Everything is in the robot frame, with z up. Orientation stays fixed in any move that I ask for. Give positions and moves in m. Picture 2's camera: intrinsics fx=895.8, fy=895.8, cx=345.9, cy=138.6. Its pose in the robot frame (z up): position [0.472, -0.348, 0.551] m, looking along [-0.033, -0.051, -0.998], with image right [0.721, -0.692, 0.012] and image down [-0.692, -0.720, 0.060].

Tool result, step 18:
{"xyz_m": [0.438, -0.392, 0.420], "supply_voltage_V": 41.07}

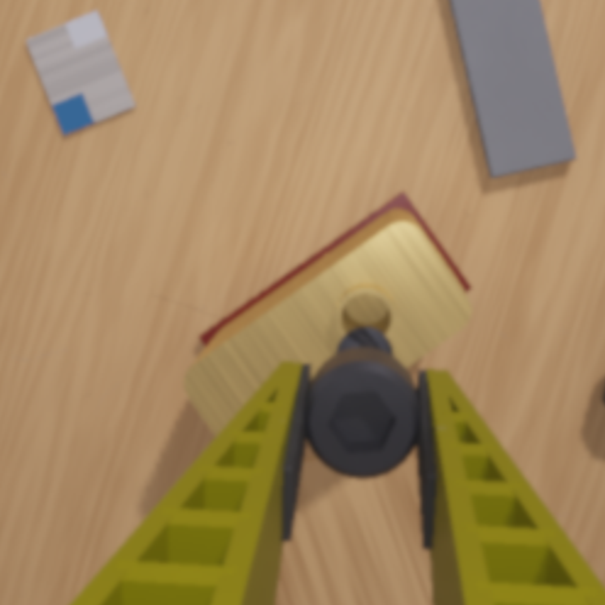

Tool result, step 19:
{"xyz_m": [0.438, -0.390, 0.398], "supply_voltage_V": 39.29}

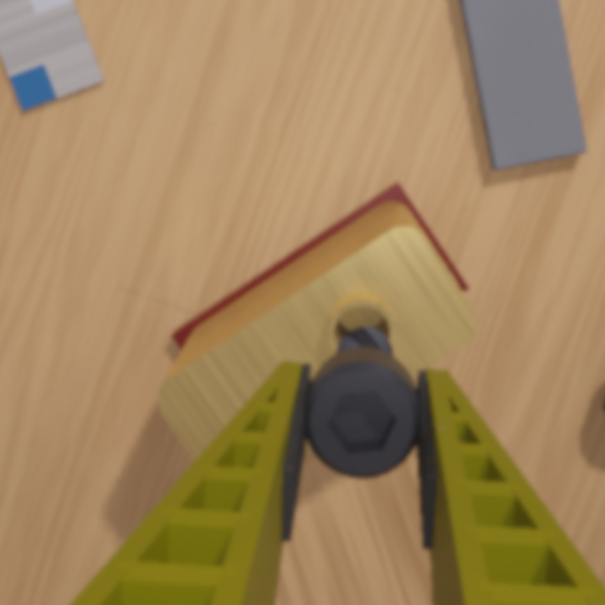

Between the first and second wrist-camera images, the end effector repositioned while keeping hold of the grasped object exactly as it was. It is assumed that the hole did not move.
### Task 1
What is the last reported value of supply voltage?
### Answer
39.29 V
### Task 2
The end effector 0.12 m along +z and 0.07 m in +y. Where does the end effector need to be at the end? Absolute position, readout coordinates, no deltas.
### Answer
[0.438, -0.320, 0.518]
